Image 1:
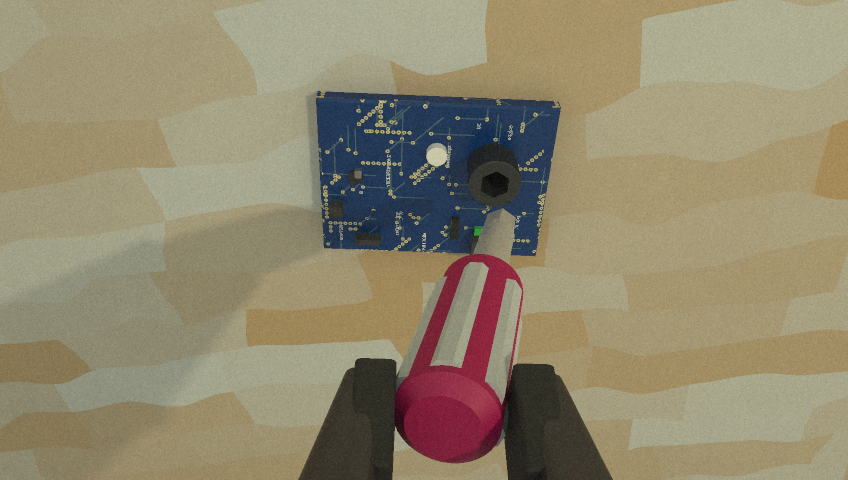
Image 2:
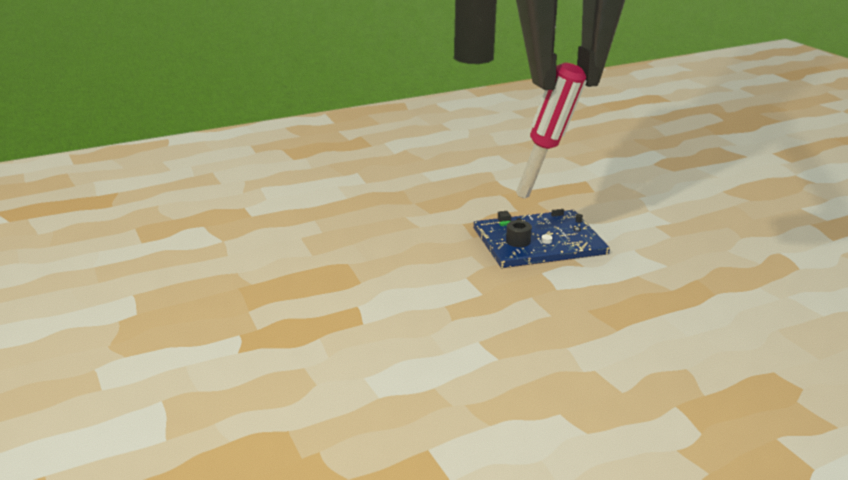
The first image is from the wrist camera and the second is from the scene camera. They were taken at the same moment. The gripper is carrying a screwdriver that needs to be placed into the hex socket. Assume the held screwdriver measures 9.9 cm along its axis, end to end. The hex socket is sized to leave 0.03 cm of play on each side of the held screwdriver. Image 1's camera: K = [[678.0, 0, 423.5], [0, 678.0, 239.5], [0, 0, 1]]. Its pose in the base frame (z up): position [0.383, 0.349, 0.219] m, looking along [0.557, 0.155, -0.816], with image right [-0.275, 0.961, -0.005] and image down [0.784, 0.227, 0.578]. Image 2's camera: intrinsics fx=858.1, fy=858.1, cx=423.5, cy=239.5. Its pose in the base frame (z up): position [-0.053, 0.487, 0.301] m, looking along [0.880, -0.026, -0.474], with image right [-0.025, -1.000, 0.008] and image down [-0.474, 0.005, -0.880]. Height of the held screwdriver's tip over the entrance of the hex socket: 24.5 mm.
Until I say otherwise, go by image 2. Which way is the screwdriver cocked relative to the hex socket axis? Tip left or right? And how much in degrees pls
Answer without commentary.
Left, 15°

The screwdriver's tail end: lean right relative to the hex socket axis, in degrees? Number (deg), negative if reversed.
+15

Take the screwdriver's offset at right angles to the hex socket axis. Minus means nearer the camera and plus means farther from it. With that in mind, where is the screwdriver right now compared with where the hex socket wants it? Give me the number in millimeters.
-0.9 mm

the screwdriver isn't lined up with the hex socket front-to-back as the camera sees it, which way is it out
forward, toward the camera

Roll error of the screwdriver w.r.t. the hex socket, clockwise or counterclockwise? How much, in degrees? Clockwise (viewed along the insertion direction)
0°

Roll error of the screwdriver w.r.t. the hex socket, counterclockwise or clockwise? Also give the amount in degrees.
0°

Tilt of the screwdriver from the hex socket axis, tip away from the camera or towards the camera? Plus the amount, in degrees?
Away, 5°

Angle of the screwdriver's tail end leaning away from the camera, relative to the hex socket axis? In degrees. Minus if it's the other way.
-5
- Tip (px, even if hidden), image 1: (501, 222)
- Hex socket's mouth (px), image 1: (495, 184)
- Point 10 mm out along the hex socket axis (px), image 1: (497, 200)
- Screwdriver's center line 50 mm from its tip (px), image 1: (479, 299)
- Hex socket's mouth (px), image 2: (519, 225)
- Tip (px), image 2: (522, 195)
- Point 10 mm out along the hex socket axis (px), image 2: (520, 212)
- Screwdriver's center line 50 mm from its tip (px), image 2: (546, 134)
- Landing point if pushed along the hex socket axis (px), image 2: (520, 226)
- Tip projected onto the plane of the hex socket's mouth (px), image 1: (494, 182)
